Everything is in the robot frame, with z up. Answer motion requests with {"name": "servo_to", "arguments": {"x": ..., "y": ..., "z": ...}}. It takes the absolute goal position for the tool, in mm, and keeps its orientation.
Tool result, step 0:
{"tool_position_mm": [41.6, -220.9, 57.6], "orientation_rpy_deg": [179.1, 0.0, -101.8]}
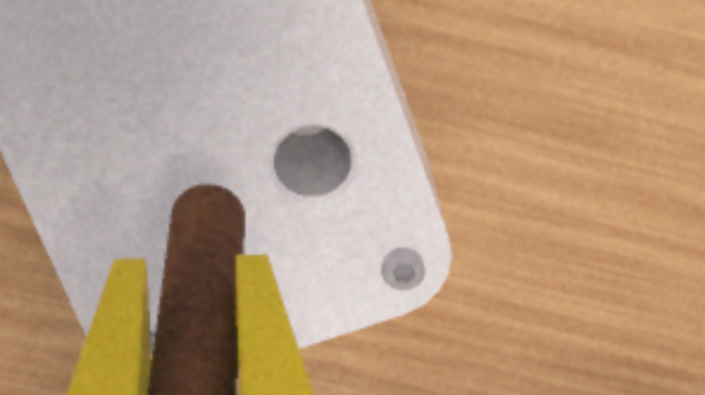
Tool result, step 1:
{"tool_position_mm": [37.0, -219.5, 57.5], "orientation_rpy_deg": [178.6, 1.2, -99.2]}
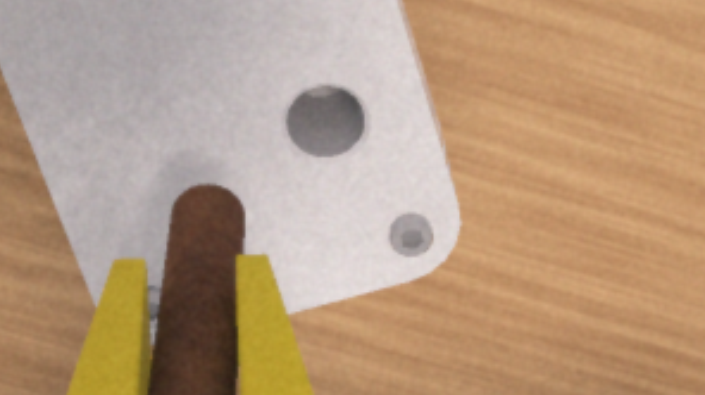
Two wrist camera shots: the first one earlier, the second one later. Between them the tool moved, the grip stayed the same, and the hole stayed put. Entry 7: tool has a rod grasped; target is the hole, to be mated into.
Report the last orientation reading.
[178.6, 1.2, -99.2]
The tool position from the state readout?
[37.0, -219.5, 57.5]
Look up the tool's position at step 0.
[41.6, -220.9, 57.6]
